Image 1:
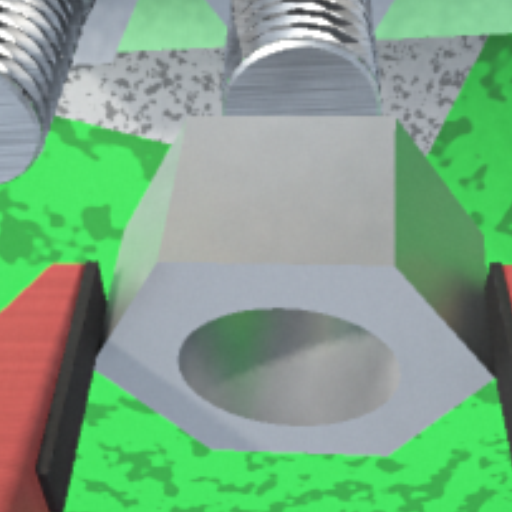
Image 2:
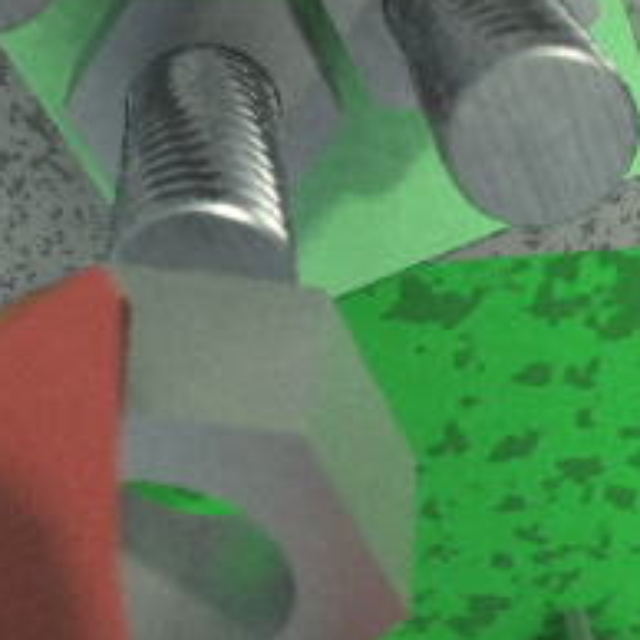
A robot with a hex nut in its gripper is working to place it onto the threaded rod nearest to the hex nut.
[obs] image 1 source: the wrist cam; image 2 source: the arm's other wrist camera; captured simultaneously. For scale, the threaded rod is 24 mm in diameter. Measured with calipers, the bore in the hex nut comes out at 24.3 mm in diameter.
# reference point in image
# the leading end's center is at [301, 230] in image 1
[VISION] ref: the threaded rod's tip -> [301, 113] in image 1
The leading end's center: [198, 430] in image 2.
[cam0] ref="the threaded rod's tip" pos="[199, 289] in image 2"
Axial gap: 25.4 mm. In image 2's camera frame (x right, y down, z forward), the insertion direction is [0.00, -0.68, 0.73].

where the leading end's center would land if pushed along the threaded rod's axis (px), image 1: [300, 112]
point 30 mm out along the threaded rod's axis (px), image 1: [302, 256]

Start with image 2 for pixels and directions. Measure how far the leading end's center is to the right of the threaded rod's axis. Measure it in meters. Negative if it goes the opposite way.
0.000
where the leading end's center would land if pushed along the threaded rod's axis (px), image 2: [200, 288]

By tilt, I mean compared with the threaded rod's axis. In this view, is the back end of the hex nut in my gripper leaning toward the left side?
Yes

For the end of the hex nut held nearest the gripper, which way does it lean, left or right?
left
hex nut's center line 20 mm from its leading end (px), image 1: [289, 369]
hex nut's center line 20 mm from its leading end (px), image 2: [160, 578]
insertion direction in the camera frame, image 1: [-0.01, -0.68, 0.73]
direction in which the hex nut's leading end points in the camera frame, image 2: [0.15, -0.67, 0.73]
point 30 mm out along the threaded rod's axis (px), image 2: [197, 462]

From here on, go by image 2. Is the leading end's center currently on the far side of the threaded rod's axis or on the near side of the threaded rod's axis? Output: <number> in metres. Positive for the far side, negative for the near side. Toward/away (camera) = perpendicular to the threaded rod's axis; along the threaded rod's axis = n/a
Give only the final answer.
0.000

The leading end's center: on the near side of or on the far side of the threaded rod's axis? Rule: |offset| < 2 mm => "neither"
neither

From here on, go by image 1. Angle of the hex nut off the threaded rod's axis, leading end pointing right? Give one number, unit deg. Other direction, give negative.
+4

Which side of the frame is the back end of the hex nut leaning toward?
Left
